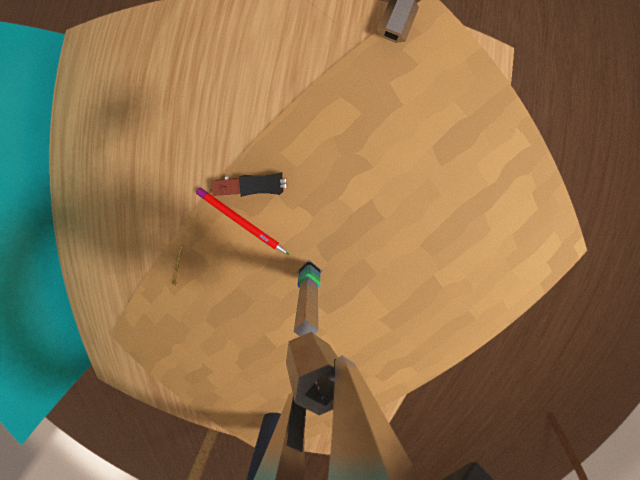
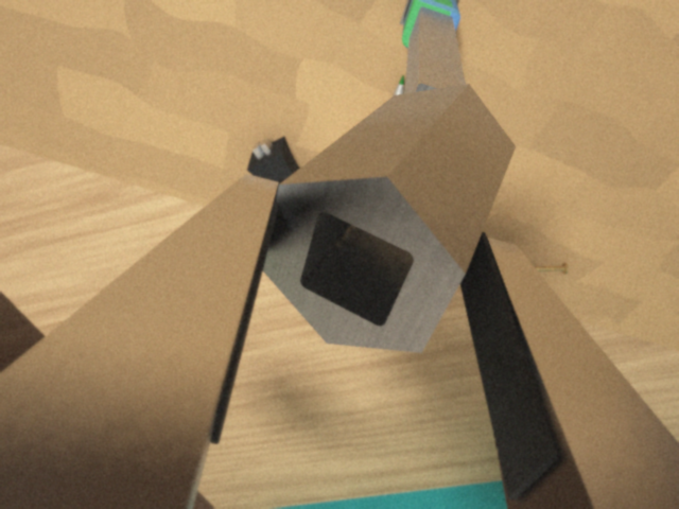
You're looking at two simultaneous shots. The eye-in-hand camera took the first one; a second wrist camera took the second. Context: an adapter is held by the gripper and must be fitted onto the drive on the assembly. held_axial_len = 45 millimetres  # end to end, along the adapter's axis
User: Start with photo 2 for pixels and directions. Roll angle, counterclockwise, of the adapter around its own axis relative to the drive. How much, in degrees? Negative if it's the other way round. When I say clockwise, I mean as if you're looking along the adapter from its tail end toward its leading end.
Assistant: 1
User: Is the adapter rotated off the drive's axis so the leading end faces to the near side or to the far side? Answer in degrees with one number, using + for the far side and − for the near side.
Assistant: 7
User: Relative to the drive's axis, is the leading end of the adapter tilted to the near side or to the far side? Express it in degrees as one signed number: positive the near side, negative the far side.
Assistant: -7
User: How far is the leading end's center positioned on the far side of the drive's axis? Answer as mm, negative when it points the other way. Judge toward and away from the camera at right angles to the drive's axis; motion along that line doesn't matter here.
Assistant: -2.0
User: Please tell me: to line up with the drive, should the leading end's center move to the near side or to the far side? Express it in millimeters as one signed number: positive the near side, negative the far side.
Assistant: -2.0
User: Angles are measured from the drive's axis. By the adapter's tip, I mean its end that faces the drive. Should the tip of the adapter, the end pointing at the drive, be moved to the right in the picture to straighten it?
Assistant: No
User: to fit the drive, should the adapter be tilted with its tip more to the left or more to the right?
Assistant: left
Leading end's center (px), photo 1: (307, 353)
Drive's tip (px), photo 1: (305, 330)
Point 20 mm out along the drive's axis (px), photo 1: (304, 347)
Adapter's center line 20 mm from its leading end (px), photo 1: (313, 367)
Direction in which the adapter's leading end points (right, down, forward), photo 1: [-0.21, -0.01, 0.98]
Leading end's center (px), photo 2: (439, 153)
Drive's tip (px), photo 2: (434, 115)
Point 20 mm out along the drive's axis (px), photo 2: (435, 153)
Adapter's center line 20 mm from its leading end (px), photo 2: (410, 193)
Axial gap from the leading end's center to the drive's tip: 24.2 mm
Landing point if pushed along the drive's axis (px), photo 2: (437, 107)
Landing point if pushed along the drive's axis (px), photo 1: (308, 332)
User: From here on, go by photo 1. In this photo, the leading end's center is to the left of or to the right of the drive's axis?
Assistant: Right
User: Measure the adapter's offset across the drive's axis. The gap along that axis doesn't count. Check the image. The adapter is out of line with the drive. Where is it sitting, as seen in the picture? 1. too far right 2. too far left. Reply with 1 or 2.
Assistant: 1
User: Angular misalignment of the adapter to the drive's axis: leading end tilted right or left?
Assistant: Left
